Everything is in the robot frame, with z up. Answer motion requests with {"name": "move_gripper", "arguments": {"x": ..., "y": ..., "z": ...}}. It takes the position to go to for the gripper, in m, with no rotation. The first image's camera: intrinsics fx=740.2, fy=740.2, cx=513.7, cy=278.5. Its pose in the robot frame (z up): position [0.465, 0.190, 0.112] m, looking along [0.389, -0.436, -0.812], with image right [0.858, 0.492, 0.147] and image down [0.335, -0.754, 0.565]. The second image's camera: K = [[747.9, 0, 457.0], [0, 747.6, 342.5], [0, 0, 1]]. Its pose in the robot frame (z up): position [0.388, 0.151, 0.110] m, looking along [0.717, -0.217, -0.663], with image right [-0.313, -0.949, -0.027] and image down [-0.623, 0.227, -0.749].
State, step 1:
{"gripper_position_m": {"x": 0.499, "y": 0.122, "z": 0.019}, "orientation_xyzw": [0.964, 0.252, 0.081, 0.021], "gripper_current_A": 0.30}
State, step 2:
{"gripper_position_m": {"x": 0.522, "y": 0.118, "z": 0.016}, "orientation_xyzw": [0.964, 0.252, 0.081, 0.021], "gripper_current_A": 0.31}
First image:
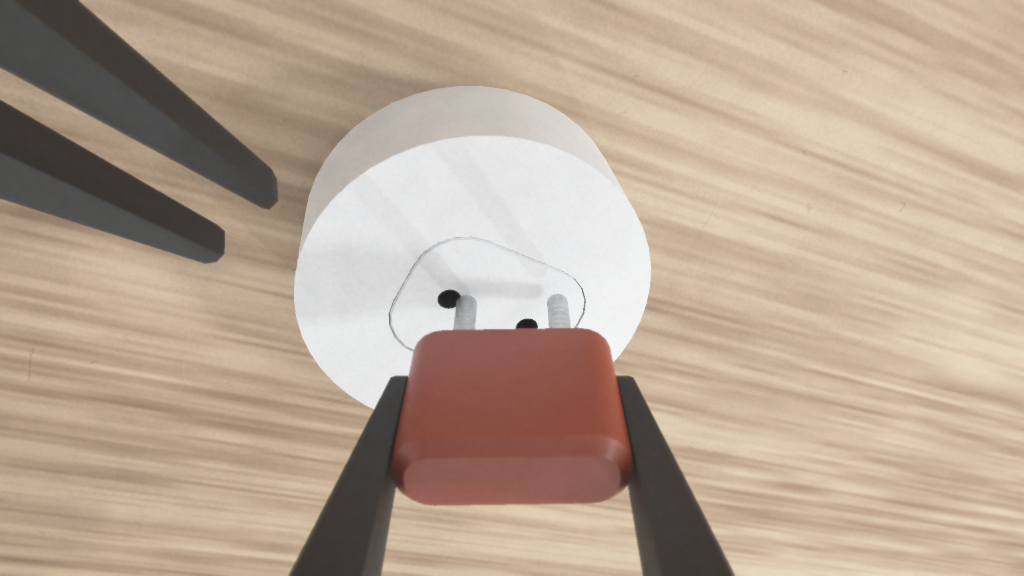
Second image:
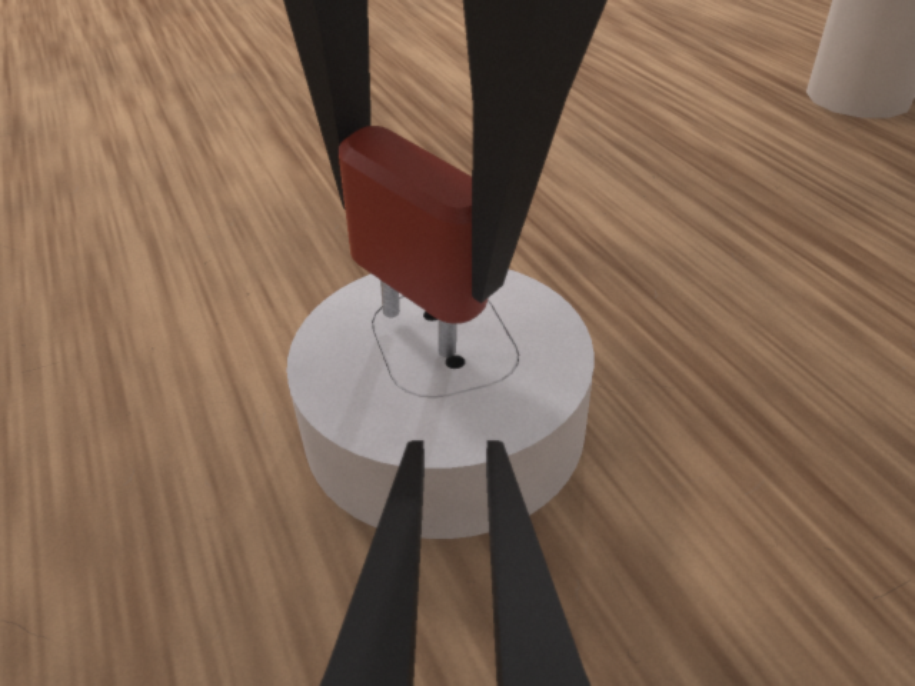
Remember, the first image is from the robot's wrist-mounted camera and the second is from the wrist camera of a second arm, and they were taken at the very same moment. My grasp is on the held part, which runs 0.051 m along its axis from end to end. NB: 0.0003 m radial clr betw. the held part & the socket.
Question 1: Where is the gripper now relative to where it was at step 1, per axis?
{"x": 0.023, "y": -0.004, "z": -0.003}

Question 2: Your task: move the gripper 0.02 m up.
{"name": "move_gripper", "arguments": {"x": 0.522, "y": 0.118, "z": 0.036}}
